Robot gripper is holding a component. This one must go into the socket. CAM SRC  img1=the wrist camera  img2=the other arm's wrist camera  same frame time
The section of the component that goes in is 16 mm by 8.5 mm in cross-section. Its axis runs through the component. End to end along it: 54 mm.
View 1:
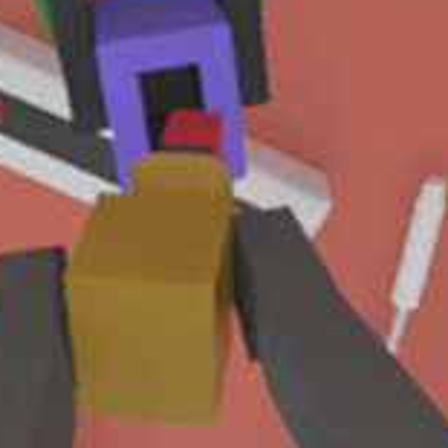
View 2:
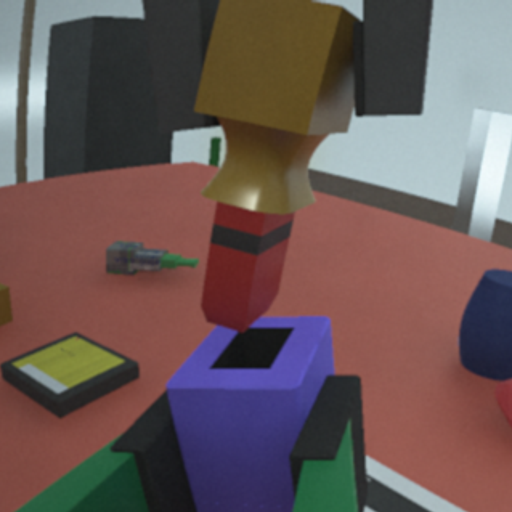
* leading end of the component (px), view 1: x=201, y=143
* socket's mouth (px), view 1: x=175, y=115
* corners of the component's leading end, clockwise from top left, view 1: x=180, y=109, x=221, y=111, x=222, y=177, x=183, y=175
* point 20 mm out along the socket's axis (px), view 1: x=190, y=170
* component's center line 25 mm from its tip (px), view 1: x=179, y=227
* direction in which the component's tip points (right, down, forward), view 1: [0.28, -0.54, 0.80]
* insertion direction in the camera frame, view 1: [0.01, -0.49, 0.87]
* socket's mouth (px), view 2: x=254, y=346
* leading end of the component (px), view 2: x=238, y=315
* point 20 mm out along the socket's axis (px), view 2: x=241, y=235
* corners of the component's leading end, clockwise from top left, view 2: x=206, y=322, x=235, y=300, x=268, y=310, x=242, y=332
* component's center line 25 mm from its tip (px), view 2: x=264, y=179
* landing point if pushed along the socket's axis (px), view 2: x=241, y=338
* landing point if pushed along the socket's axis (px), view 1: x=198, y=132
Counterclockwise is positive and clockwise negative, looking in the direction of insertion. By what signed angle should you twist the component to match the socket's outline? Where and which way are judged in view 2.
+5.1°
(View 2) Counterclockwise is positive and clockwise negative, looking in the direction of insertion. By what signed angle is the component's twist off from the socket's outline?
-5.1°
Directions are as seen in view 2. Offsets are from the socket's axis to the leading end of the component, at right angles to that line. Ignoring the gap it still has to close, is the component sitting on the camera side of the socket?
No
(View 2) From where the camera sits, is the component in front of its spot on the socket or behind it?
behind
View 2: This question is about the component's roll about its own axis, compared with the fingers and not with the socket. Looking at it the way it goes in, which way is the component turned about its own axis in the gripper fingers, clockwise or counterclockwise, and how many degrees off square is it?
4.9° clockwise
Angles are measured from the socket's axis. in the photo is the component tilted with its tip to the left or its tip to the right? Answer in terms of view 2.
left
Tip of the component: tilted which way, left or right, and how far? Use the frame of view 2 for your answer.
15.4° to the left
